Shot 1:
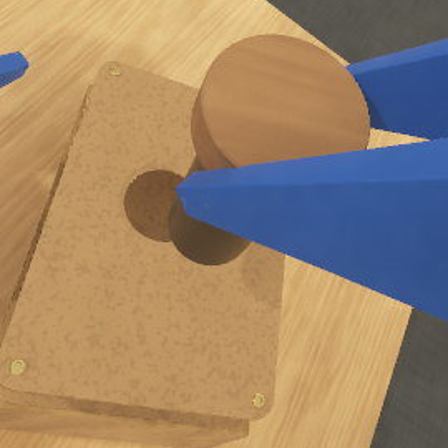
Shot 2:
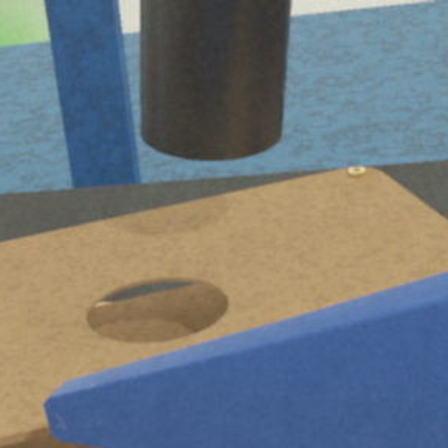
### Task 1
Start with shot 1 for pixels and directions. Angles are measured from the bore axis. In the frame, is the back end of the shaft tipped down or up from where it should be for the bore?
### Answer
down
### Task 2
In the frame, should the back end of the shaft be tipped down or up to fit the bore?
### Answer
up
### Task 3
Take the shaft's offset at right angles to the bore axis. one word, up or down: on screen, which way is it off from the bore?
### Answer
down
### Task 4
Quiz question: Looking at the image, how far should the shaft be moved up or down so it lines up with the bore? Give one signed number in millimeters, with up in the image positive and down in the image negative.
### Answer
+16.5 mm
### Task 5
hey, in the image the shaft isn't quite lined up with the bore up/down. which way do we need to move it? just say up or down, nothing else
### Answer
up
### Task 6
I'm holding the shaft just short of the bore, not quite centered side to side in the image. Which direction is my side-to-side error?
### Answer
Rightward.
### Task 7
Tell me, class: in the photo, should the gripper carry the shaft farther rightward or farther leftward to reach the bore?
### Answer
It should carry it farther leftward.
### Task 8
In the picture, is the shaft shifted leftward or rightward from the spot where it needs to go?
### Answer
It's shifted rightward.
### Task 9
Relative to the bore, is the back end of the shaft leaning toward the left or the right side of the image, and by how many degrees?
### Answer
Toward the left side, 7 degrees
